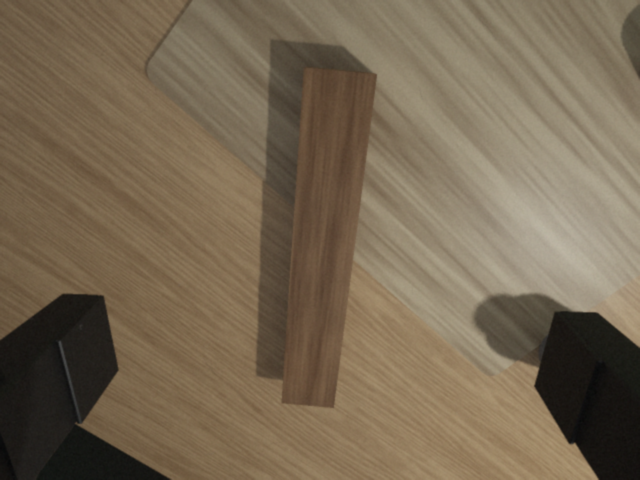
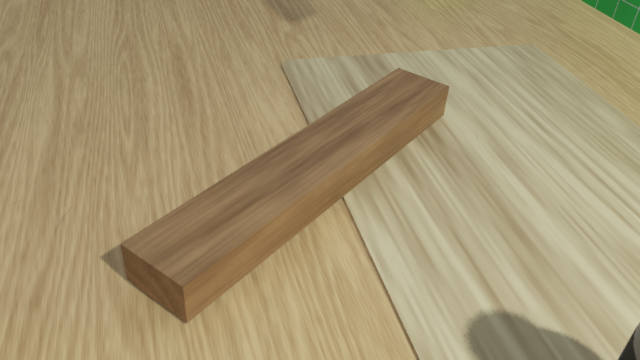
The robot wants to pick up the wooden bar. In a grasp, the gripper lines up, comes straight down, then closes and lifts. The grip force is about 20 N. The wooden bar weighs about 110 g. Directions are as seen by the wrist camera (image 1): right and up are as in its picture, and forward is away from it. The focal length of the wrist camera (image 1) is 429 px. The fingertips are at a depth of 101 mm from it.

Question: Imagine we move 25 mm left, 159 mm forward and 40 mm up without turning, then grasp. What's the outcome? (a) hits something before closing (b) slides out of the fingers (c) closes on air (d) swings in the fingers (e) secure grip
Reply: e

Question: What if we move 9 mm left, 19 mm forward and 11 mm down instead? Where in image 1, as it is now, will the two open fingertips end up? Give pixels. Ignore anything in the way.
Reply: (112, 358) and (476, 372)

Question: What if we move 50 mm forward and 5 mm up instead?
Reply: (180, 290) and (468, 300)
